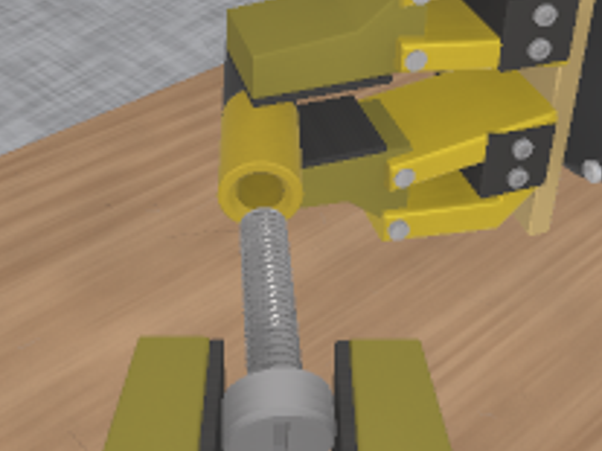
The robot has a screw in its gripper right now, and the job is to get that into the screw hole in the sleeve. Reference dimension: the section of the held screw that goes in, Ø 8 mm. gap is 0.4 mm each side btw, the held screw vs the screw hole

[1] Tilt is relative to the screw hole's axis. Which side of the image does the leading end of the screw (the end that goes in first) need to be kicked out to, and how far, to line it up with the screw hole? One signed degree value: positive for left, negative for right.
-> -3°

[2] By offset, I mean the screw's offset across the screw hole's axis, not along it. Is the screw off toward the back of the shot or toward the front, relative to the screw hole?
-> Toward the front

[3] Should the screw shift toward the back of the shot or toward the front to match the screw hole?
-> Toward the back

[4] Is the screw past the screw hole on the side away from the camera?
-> No

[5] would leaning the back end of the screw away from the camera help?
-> no

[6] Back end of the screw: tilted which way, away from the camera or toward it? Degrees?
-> Away from the camera, 5°

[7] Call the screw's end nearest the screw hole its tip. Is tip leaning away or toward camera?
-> toward
